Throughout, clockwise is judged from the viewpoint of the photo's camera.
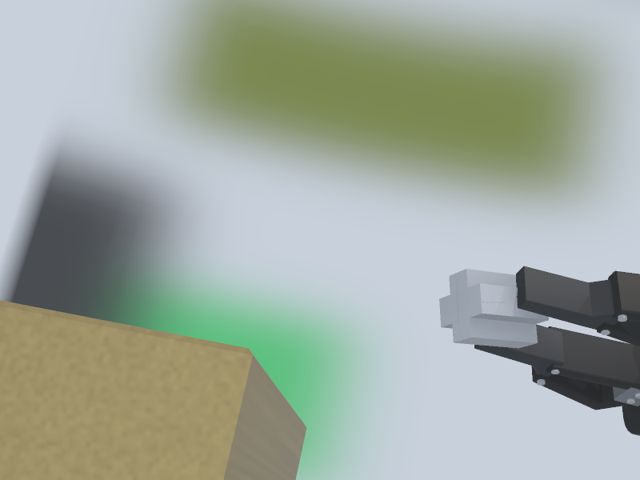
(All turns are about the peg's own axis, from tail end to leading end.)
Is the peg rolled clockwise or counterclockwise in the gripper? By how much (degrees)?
16° clockwise
